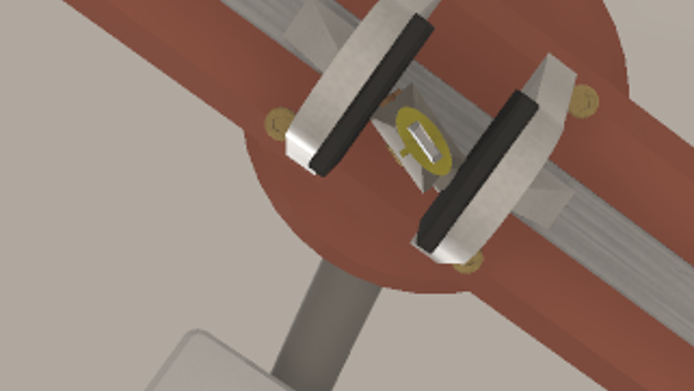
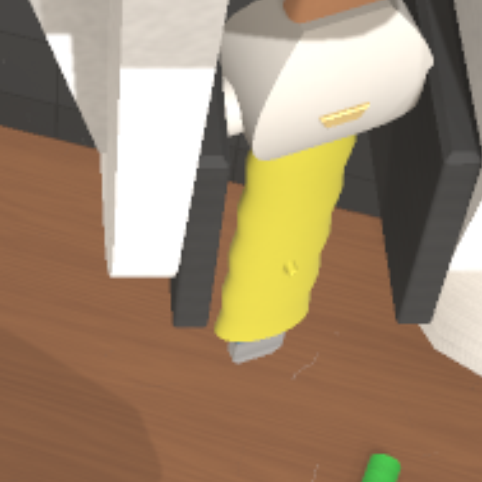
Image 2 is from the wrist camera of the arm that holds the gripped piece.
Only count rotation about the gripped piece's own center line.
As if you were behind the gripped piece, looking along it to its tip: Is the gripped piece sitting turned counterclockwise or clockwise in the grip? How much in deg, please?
counterclockwise, 18°
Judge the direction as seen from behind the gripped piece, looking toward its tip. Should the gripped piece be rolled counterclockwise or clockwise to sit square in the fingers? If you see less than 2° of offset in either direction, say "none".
clockwise
